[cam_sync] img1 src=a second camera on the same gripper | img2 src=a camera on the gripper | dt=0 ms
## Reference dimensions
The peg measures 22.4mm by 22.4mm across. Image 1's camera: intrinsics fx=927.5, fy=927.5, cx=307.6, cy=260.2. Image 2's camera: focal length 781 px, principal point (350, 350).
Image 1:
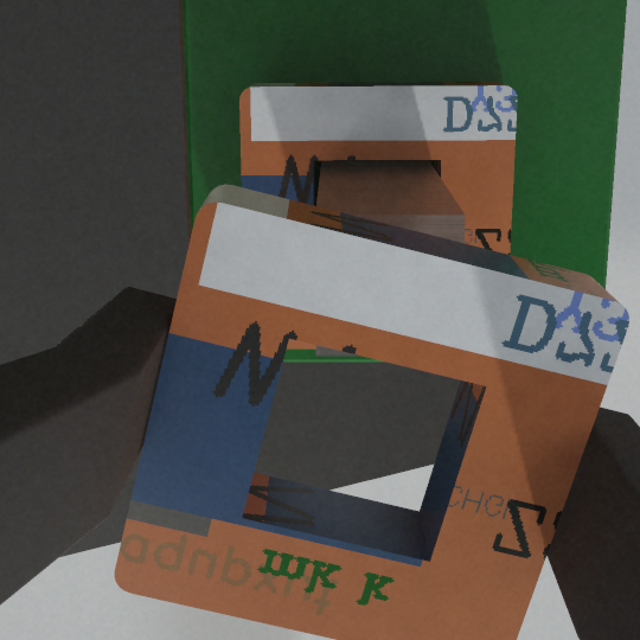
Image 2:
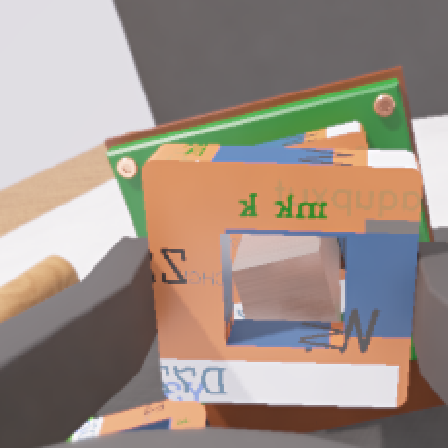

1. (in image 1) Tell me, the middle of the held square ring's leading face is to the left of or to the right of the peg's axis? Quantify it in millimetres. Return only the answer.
7 mm left
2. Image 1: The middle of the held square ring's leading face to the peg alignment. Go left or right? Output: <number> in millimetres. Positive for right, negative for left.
7
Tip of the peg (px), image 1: (388, 286)
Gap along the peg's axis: 15 mm
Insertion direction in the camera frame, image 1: [0.03, -0.25, 0.97]
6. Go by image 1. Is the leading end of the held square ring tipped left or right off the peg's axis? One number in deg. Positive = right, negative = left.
-1
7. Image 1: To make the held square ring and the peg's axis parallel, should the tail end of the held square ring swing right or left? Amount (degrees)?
1 deg left
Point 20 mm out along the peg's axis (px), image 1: (397, 328)
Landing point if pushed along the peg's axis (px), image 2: (291, 246)
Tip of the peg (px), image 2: (286, 302)
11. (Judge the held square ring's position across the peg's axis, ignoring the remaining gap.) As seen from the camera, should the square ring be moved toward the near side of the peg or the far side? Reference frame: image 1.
near
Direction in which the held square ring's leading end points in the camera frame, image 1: [0.01, -0.25, 0.97]
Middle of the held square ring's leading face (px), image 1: (357, 412)
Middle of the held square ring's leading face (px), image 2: (288, 269)
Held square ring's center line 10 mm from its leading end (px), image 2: (284, 287)
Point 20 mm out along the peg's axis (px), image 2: (282, 338)
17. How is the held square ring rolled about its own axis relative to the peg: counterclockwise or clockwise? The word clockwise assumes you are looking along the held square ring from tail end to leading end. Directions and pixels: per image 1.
Clockwise
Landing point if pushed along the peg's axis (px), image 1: (355, 373)
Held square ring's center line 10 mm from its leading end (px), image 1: (360, 443)
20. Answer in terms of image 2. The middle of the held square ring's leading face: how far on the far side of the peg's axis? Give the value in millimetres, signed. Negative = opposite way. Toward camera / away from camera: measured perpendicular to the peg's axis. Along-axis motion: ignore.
-15
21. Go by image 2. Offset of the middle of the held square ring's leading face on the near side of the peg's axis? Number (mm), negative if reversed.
15
